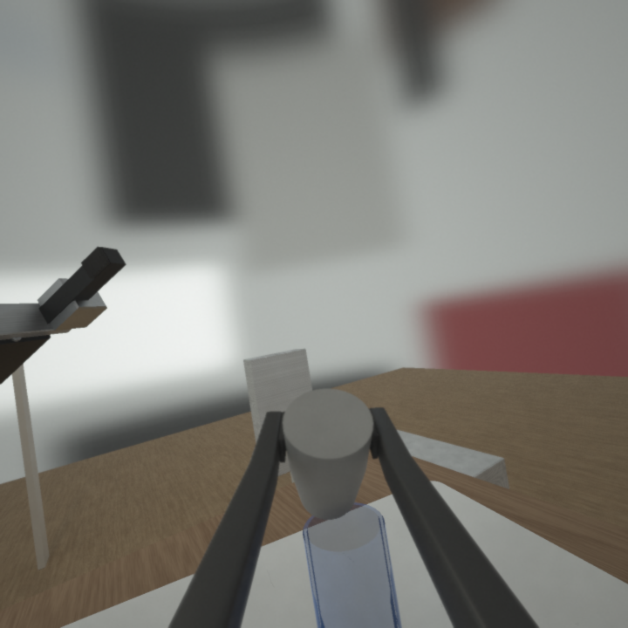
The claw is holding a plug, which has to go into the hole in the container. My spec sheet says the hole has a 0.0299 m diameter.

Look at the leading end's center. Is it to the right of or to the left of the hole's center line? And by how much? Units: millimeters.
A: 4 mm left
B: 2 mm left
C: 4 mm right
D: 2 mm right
A
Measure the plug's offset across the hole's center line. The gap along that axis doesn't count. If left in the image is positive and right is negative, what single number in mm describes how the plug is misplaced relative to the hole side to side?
+4 mm
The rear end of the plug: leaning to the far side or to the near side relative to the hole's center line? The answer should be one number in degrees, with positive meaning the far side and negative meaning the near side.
-32
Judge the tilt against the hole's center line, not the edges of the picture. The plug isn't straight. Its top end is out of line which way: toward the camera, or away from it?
toward
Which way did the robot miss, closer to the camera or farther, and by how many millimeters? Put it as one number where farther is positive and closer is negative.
+2 mm
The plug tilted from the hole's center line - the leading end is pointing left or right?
Left
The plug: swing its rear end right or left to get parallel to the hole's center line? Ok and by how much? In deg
Left, 6°
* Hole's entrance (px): (343, 525)
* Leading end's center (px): (327, 490)
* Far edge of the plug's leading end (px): (325, 465)
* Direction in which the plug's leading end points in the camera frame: [0.02, 0.87, 0.49]
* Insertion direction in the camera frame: [0.16, 0.99, -0.03]
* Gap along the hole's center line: 13 mm
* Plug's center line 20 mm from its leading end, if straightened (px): (319, 442)
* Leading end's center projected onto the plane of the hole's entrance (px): (332, 523)
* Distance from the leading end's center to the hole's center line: 5 mm
